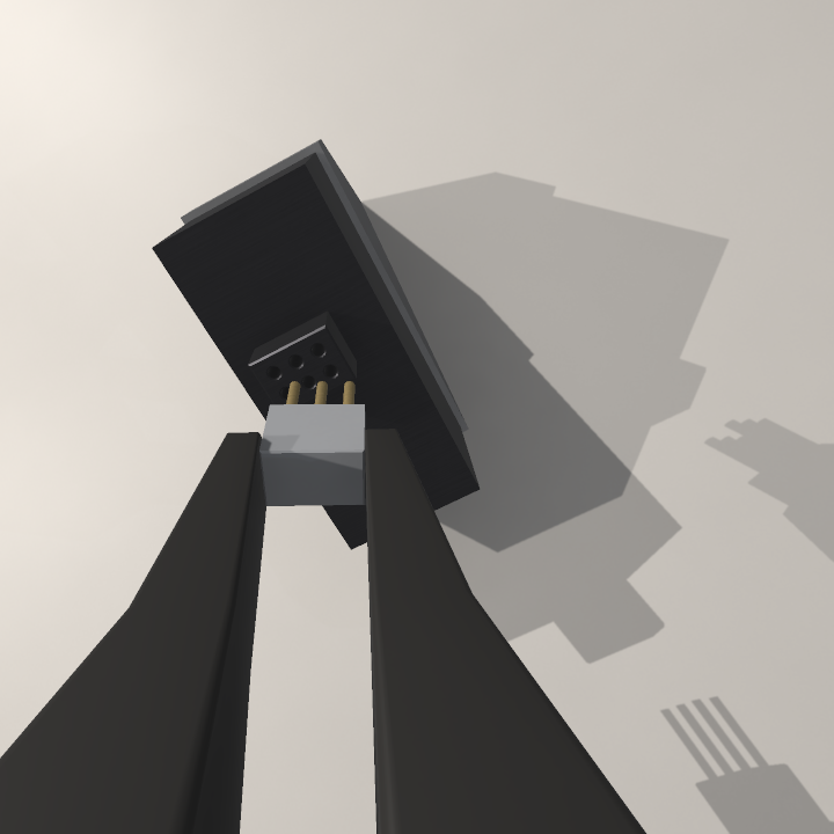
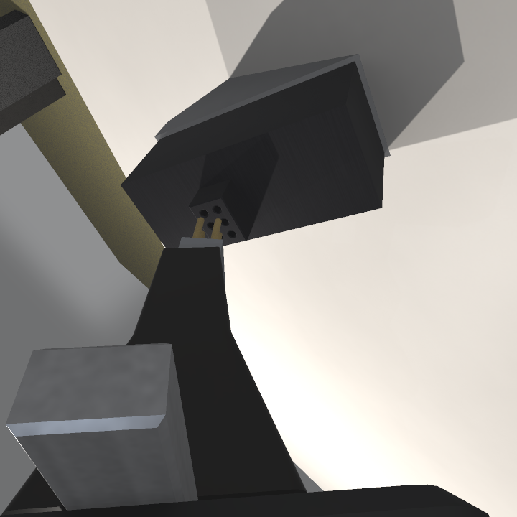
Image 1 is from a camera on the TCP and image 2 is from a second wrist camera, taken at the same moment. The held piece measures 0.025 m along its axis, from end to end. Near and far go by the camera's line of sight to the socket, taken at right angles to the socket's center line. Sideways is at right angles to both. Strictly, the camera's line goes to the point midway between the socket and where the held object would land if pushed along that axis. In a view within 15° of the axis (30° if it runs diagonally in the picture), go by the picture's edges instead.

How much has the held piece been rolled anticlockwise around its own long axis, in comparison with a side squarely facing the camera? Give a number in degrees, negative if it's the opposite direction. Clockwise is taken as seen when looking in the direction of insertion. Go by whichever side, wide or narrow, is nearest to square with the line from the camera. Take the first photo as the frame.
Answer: 8

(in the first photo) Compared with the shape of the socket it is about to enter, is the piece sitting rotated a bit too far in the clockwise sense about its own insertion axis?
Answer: Yes

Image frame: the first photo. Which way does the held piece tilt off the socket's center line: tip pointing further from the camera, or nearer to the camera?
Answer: Nearer

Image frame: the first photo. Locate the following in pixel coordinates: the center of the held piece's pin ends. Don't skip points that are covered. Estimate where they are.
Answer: (323, 397)

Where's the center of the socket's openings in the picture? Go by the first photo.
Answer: (302, 372)

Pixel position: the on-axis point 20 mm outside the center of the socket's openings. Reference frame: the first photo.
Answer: (294, 411)

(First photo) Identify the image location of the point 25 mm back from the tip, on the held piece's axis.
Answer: (313, 478)

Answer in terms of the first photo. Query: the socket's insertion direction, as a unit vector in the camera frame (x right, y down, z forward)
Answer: [-0.07, -0.40, 0.91]

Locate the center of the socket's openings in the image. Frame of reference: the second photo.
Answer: (217, 224)

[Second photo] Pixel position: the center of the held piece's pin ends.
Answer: (210, 233)

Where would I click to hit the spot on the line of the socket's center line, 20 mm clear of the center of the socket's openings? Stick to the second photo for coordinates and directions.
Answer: (197, 264)

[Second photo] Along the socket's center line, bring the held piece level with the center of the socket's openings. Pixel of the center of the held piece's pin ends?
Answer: (221, 213)

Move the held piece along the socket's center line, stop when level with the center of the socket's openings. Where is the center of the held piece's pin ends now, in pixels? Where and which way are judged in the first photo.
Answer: (325, 377)
